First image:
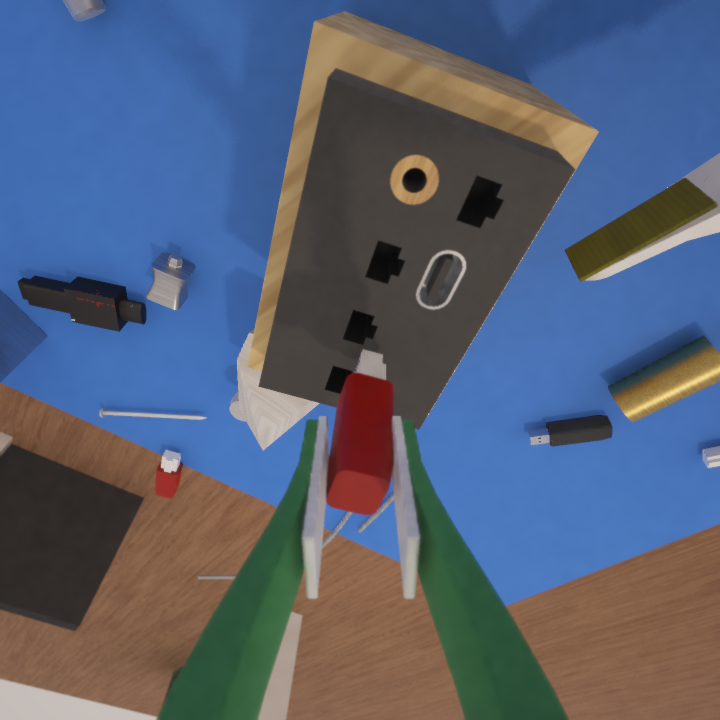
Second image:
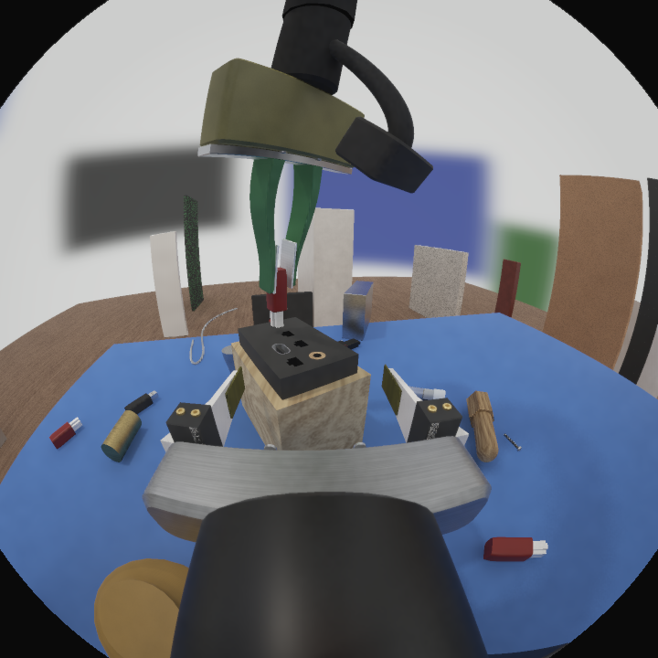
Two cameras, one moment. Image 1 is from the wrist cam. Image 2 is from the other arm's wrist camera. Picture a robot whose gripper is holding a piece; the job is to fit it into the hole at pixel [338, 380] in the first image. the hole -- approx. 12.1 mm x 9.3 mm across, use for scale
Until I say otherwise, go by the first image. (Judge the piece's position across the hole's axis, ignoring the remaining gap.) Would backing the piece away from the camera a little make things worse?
No

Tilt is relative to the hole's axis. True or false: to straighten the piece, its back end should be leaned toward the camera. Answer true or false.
false

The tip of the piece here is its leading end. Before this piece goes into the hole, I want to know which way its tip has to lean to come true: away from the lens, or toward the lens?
Toward the lens

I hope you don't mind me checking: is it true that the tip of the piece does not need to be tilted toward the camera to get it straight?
No

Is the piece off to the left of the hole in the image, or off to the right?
It's off to the right.

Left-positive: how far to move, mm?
9.1 mm

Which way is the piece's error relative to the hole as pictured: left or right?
Right
